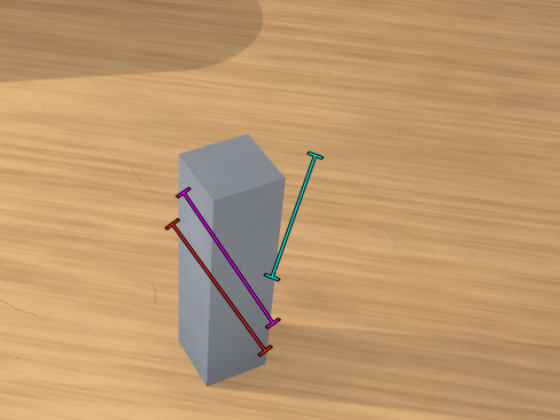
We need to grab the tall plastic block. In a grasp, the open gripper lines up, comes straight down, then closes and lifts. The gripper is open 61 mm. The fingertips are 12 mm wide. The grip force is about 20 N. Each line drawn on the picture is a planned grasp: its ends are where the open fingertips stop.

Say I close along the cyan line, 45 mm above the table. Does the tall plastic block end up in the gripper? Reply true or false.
false
